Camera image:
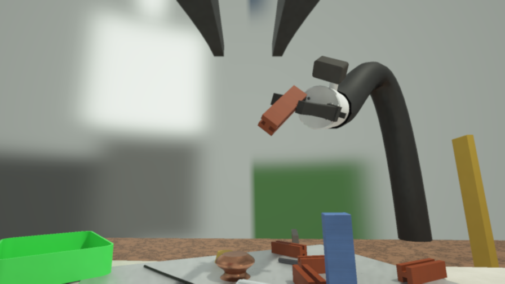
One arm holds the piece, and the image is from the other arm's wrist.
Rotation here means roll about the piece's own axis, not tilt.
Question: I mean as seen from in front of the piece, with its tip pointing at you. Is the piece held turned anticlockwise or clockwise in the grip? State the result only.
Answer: clockwise
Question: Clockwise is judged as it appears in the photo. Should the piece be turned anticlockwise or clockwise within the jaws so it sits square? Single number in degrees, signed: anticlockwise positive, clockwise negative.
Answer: +24
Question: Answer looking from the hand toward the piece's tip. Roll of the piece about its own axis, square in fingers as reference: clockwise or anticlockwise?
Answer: anticlockwise
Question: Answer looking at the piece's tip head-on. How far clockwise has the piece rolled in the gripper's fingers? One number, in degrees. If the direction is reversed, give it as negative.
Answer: +24
